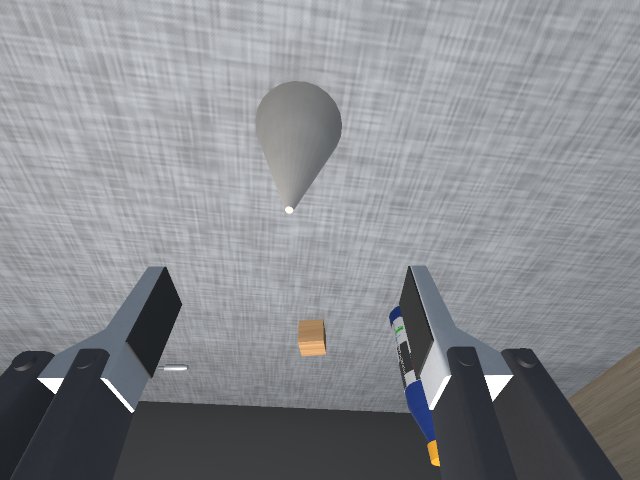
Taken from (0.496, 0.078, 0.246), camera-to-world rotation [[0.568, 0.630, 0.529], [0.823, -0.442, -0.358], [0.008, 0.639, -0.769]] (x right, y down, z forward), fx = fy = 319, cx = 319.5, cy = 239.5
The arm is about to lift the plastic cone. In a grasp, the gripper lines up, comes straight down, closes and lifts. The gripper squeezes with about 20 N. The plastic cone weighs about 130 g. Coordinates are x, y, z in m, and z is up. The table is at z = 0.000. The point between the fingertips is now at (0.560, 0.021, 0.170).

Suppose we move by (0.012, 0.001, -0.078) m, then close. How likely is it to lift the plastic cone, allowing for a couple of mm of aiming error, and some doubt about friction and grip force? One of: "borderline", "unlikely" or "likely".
likely

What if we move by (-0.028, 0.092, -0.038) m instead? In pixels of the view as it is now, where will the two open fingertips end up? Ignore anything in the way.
(346, 15) and (618, 16)

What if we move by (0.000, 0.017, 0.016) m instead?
(194, 305) and (467, 304)
